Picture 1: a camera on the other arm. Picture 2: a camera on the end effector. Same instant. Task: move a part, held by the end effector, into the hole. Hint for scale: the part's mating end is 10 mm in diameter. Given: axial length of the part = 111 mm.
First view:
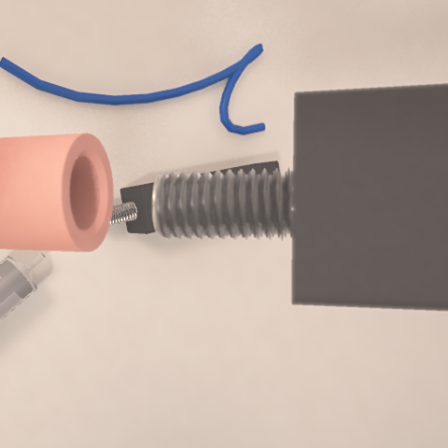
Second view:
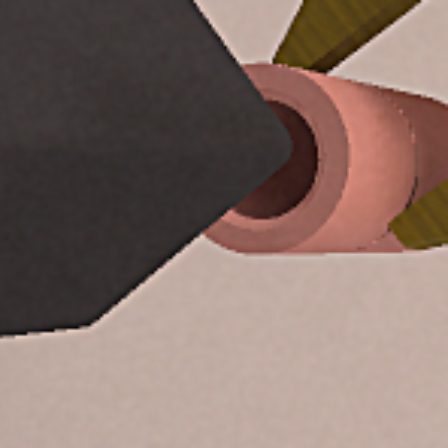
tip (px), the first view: (160, 205)
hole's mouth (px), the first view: (90, 193)
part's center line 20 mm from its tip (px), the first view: (304, 204)
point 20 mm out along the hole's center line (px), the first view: (216, 191)
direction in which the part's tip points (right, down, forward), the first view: [-0.94, -0.01, 0.34]
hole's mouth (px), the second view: (257, 159)
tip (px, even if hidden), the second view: (204, 129)
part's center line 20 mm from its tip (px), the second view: (98, 124)
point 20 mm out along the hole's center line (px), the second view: (169, 150)
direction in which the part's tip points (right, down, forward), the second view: [0.53, -0.04, 0.84]
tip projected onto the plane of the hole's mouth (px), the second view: (254, 136)
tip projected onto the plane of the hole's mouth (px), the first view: (86, 205)
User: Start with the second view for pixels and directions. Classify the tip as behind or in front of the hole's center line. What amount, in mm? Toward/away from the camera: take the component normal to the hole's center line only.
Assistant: 1 mm behind
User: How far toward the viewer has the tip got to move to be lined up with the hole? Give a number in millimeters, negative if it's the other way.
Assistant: +1
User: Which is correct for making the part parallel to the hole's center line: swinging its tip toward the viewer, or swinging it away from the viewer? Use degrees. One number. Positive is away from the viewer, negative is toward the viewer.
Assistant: +1
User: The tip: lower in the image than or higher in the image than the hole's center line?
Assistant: higher
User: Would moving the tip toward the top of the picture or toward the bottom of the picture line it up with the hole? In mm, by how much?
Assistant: 2 mm down
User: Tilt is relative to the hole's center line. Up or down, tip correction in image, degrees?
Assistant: Down 2°
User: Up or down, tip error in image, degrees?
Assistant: Up 2°
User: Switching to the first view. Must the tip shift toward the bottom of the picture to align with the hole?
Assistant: no
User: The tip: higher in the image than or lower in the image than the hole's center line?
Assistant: lower
